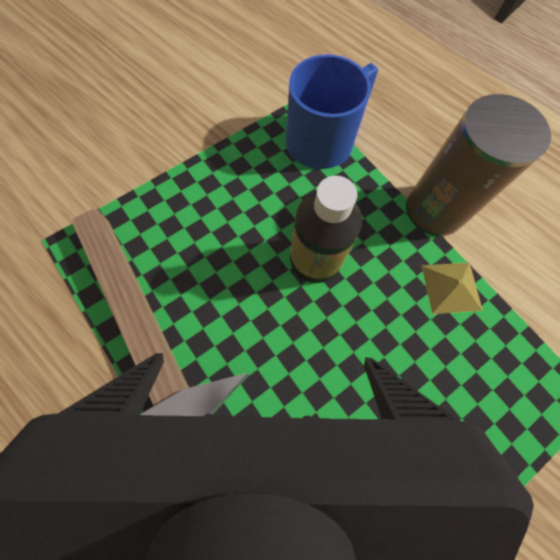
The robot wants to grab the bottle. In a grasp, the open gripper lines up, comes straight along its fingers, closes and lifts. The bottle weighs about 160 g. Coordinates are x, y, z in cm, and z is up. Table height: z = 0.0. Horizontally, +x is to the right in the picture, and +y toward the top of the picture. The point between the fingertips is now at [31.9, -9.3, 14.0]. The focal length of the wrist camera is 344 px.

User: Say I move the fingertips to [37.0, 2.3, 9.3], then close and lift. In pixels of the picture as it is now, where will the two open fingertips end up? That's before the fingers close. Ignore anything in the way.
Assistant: [263, 212] and [402, 216]

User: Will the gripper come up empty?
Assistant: No.

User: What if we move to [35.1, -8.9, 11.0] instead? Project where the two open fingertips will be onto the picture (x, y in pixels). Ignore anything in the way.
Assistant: [230, 357] and [402, 360]

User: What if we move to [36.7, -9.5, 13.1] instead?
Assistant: [253, 362] and [444, 366]
